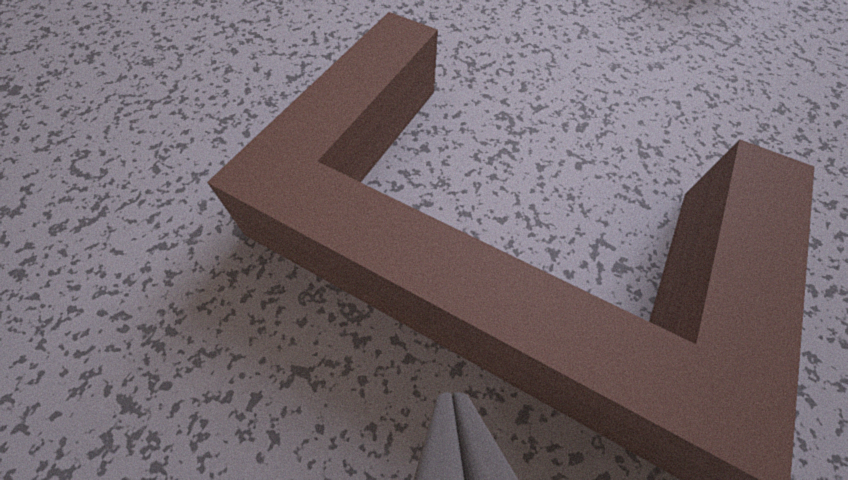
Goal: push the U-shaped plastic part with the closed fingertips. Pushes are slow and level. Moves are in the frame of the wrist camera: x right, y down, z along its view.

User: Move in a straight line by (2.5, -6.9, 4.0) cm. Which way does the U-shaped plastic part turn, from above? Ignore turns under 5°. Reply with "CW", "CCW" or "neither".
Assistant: neither
